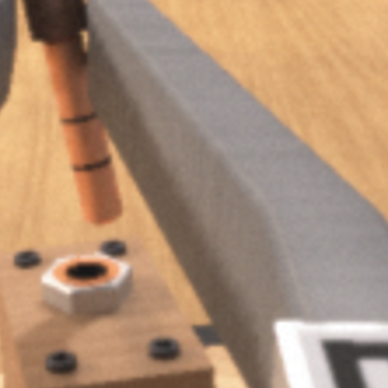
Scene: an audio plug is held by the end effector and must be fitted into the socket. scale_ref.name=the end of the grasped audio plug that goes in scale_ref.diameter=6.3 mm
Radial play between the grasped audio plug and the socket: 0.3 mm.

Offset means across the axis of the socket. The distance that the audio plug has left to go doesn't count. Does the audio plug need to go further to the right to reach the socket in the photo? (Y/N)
N
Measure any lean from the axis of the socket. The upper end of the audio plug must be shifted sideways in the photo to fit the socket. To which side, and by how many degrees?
Right, 9°
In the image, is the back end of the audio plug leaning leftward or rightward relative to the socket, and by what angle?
Leftward, 9°
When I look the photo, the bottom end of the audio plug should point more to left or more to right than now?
left
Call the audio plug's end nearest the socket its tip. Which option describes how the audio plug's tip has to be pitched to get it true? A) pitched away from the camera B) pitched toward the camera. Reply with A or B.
A
